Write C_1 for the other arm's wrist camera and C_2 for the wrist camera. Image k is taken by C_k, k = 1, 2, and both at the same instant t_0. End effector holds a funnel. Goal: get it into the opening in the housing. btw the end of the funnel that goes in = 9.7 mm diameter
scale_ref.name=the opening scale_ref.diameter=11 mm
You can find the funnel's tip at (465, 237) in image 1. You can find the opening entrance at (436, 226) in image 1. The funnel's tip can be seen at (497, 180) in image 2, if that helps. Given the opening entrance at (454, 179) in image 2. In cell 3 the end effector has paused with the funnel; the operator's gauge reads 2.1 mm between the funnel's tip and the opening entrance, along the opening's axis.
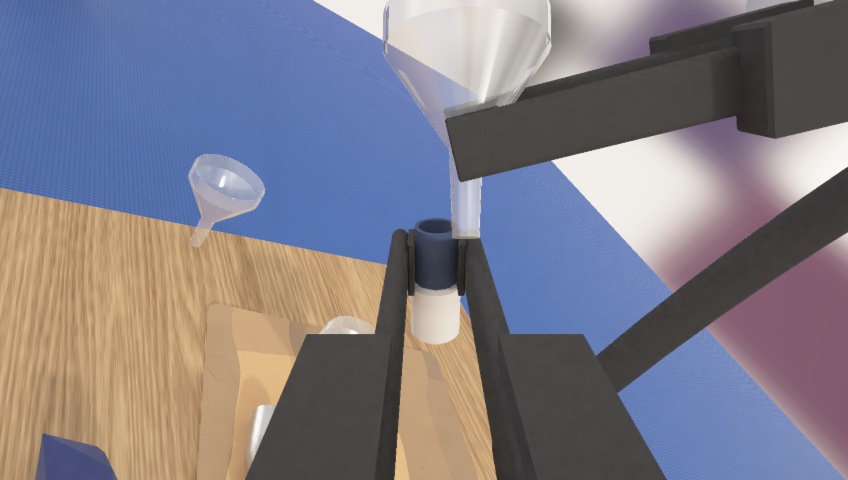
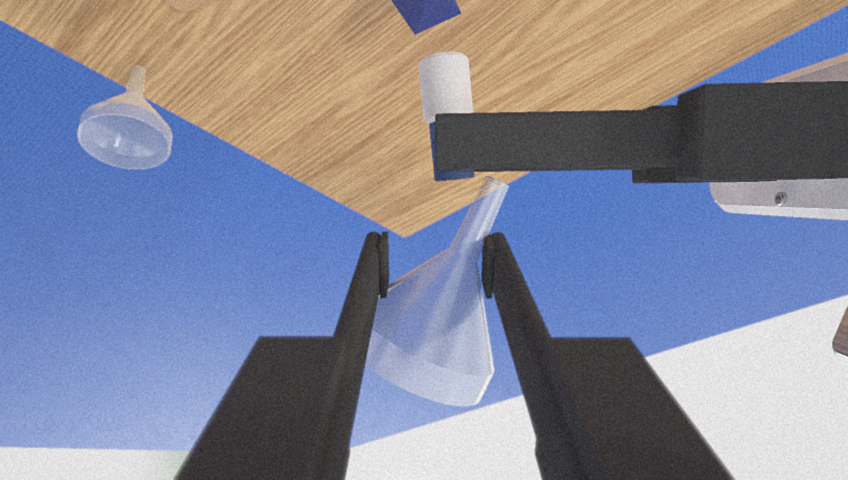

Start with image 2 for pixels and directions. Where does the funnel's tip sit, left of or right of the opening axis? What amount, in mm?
right, 14 mm
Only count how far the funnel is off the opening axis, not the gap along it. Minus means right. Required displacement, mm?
14 mm
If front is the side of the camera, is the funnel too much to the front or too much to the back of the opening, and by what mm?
Too much to the front, 7 mm.
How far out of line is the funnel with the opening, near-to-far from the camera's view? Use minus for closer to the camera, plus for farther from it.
-7 mm
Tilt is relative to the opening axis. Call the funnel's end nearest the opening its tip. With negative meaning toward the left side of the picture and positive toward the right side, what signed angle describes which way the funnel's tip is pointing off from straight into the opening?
+30°
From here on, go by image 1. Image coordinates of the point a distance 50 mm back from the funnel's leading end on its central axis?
(465, 69)
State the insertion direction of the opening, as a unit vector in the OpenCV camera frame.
[0.00, 0.91, 0.42]
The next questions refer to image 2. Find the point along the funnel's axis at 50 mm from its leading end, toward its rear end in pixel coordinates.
(431, 321)
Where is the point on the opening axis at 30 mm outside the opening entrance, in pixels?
(463, 268)
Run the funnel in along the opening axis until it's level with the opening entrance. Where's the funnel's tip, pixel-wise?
(497, 174)
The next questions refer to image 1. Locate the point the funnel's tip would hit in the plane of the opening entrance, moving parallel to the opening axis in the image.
(465, 244)
